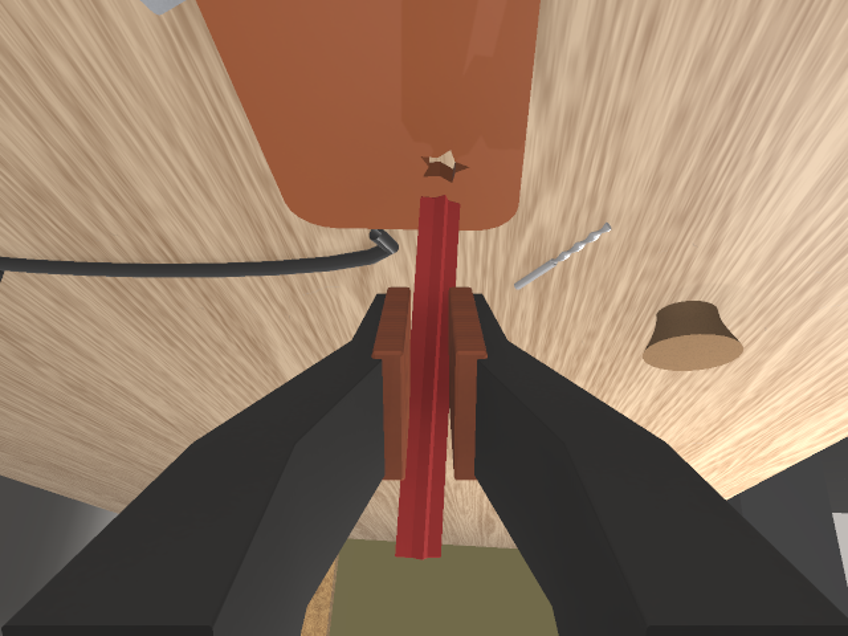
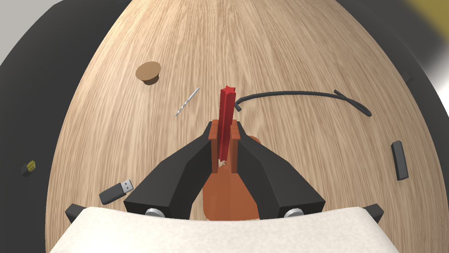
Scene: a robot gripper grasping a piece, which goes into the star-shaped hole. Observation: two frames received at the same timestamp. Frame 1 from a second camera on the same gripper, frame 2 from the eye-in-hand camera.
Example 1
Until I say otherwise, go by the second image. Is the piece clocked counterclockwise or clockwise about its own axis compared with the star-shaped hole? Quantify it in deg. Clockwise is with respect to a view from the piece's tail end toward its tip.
4 deg clockwise
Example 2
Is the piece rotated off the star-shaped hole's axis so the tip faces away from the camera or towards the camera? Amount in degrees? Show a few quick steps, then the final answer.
Tip at (222, 158)
50 mm back along its center line: (226, 118)
If it were straight, that would be at (226, 132)
The difference has a component of 15.1 px away from the camera
At about 1.37 px/mm, that's 15.1 / 1.37 = 11.0 mm
Its tail end leans asin(11.0 / 50) = 13° that way, so its tip points towards the camera
Answer: 13 deg towards
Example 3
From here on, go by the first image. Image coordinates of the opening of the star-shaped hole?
(443, 167)
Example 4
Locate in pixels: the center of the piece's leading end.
(438, 202)
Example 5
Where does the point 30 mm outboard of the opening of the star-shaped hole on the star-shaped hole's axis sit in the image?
(435, 282)
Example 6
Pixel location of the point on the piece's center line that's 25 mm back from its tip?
(431, 312)
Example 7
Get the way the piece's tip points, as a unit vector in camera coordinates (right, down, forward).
[0.06, -0.97, 0.23]
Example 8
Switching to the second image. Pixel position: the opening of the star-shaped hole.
(221, 161)
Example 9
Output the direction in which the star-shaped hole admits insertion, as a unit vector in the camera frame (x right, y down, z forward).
[-0.06, 0.47, 0.88]
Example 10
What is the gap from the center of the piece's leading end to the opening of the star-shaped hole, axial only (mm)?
9.6
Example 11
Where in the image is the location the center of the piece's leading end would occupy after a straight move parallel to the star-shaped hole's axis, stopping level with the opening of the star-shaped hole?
(221, 161)
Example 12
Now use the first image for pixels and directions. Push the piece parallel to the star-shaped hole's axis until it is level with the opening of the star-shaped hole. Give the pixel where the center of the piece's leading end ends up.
(440, 167)
